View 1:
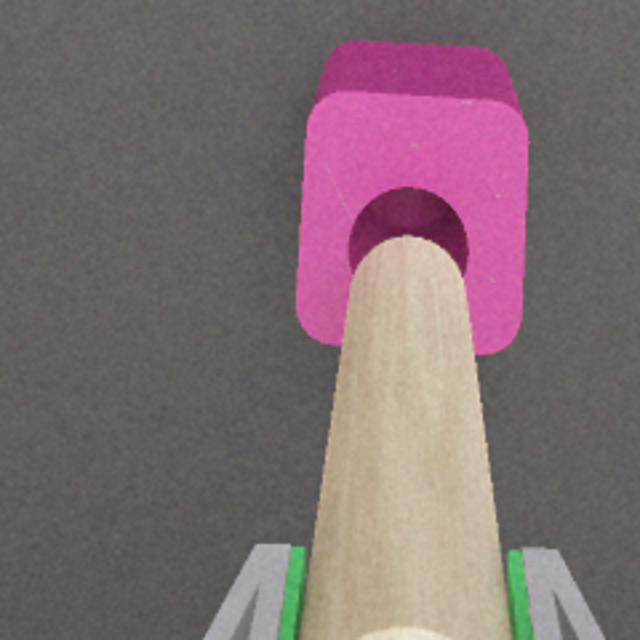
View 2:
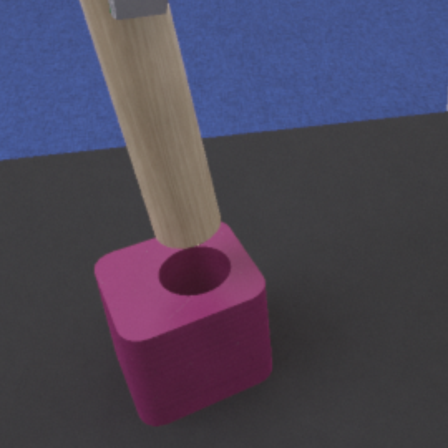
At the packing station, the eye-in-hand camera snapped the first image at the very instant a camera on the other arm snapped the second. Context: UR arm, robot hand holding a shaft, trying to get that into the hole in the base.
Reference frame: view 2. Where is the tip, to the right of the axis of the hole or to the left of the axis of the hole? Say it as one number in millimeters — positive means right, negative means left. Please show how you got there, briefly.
Tip at x=189, y=229, hole at x=194, y=270
Gap along the axis ≈ 20.0 mm
Pushed straight in, it lands at x=195, y=269
Its miss has a component of 0.7 px right
Scale that way ≈ 2.65 px/mm
Offset = 0.7 / 2.65 = 0.3 mm
Final answer: +0.3
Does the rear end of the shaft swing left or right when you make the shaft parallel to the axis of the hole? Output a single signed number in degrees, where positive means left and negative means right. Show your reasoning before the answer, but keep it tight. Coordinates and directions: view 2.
Tip at x=189, y=229
50 mm back along its center line: x=157, y=115
If it were straight, that would be at x=170, y=111
The difference has a component of 13.7 px left
At about 3.11 px/mm, that's 13.7 / 3.11 = 4.4 mm
Its rear end leans asin(4.4 / 50) = 5° that way, so its tip points right
Final answer: -5
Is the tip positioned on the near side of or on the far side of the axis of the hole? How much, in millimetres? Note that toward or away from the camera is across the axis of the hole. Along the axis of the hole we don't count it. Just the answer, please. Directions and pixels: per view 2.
0.0 mm
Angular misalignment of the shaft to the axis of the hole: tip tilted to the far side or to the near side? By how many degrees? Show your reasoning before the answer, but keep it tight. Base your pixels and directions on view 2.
If it were straight, the shaft would be seen about 52° from end-on
It's seen about 51° from end-on
Its rear end leans 52 - 51 = 1° to the near side, so its tip points to the far side
Final answer: far side, 1°
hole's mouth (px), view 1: x=408, y=250
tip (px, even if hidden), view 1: x=407, y=296
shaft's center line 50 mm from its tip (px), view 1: x=407, y=425
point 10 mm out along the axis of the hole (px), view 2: x=191, y=250
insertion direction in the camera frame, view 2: [0.02, 0.84, 0.54]
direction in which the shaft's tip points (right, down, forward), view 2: [0.10, 0.81, 0.58]
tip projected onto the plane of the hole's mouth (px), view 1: x=408, y=251
